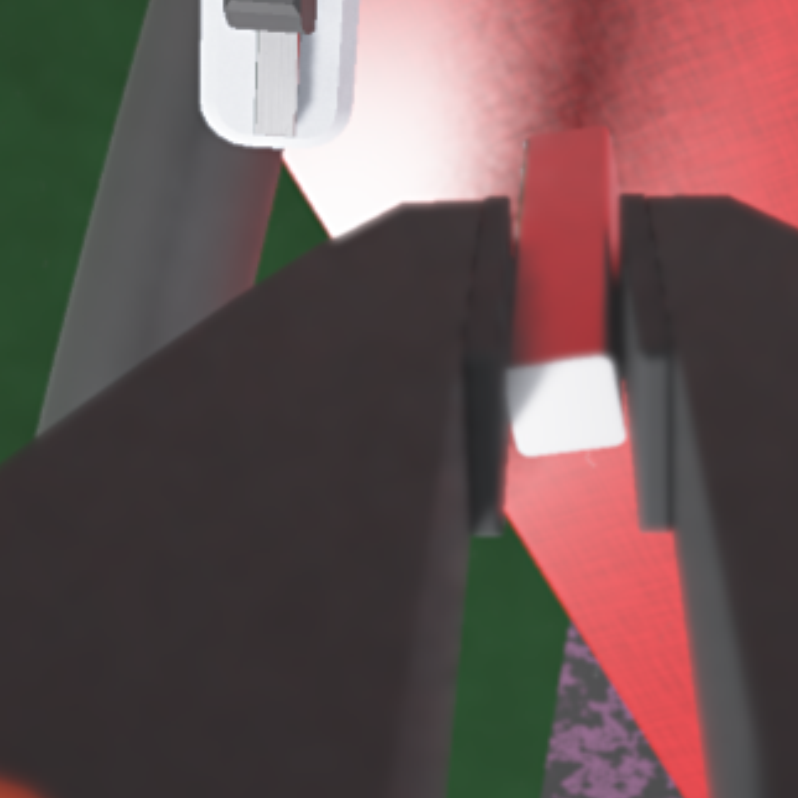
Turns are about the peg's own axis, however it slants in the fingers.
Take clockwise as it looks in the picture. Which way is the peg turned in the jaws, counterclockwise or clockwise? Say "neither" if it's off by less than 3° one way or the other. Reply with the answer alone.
counterclockwise

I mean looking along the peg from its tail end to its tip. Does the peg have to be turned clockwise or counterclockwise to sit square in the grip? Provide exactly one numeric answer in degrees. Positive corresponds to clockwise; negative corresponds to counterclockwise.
8.9

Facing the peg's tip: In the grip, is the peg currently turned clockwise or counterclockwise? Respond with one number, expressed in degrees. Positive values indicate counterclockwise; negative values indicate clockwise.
-8.9
